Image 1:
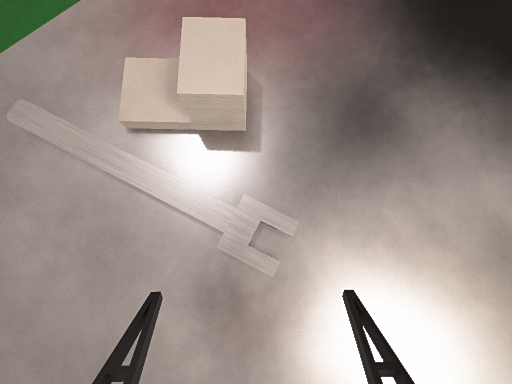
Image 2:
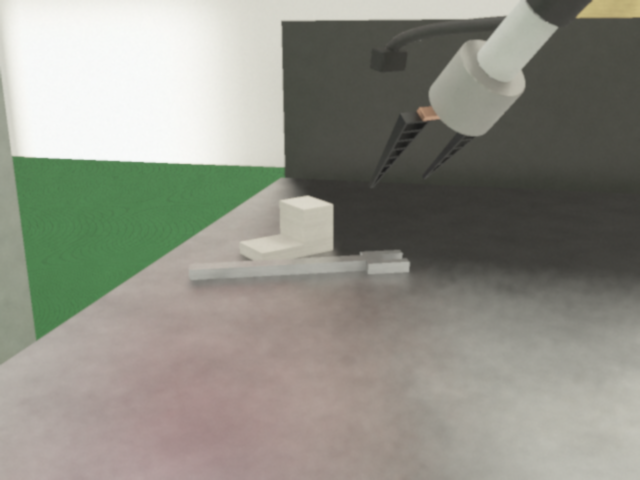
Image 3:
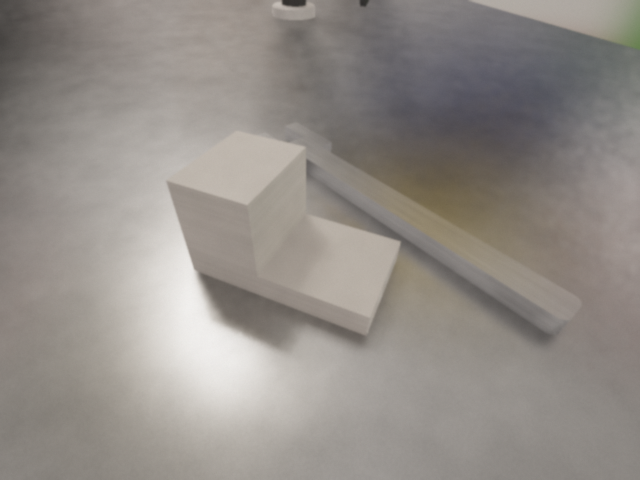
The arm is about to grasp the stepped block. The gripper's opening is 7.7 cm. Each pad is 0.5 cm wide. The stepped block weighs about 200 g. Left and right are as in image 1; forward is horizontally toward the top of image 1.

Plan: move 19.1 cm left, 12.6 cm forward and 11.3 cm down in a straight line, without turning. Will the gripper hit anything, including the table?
Yes
